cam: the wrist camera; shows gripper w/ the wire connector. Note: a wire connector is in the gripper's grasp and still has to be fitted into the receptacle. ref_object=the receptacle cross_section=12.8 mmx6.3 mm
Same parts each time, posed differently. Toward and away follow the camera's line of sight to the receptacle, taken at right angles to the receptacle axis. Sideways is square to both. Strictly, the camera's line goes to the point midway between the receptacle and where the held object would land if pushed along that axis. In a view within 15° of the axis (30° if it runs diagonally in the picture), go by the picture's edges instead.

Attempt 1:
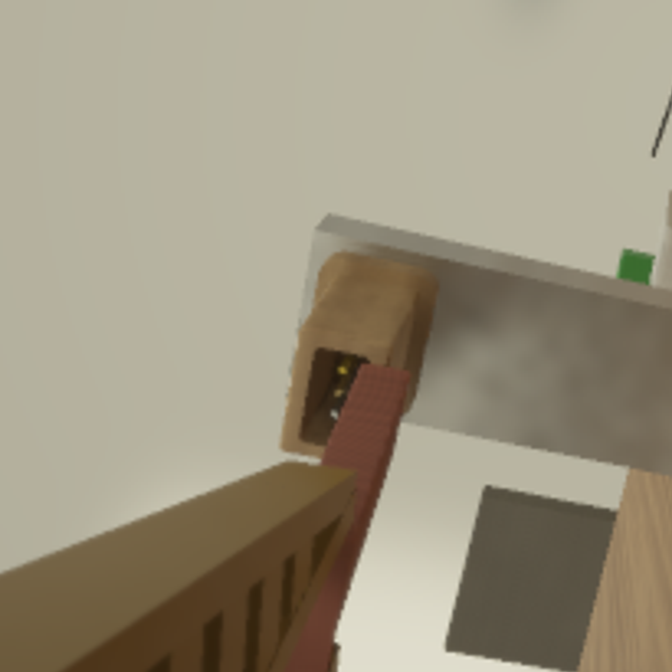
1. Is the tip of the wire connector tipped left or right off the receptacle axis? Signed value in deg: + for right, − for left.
-3
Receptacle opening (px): (334, 400)

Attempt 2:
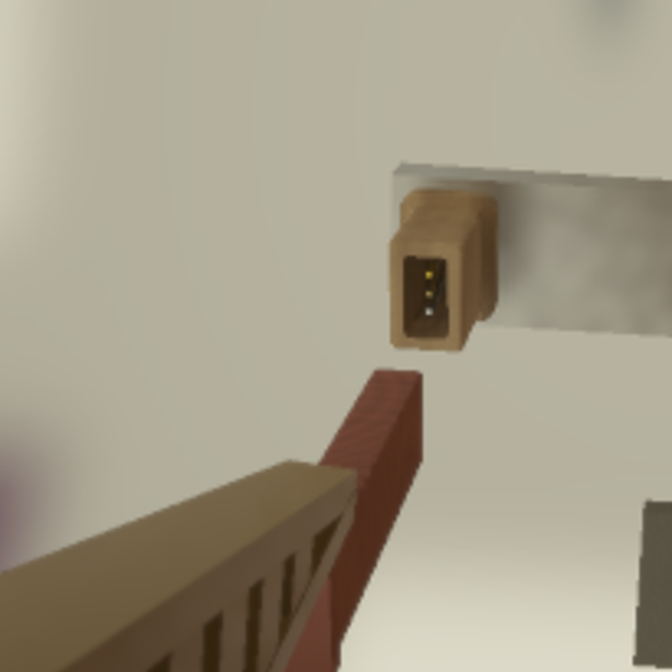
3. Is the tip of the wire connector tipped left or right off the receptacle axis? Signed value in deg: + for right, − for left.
0
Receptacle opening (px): (425, 298)

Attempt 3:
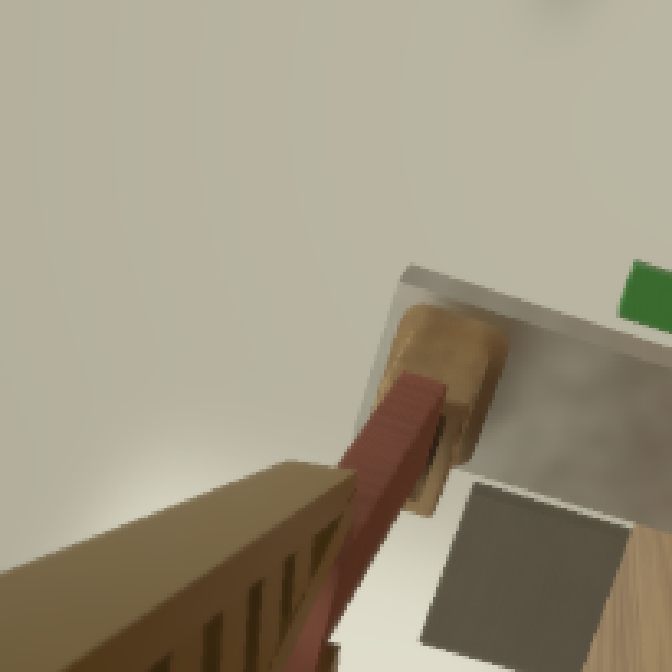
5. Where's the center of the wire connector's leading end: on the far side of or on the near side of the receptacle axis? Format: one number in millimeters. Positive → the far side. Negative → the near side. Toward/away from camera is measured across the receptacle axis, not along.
-6
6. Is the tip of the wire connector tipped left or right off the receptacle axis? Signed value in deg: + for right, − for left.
4
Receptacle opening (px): (407, 452)
